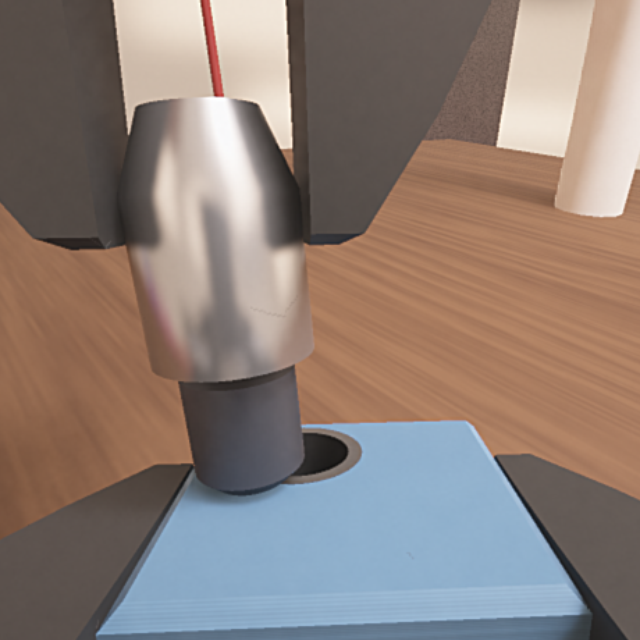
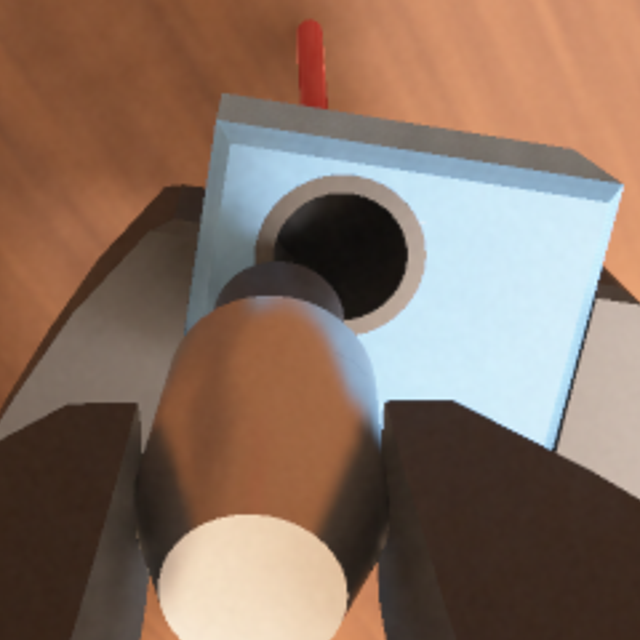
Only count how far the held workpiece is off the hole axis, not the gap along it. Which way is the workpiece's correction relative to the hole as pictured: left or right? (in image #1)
Right

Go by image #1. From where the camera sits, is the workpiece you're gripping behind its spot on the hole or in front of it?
In front

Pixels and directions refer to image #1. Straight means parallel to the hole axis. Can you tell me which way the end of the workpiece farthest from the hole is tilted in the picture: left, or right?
Left

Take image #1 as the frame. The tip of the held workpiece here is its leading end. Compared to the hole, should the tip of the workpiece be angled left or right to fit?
Left.

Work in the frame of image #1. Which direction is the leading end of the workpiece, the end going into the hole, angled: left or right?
right

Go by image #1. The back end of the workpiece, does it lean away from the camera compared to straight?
No
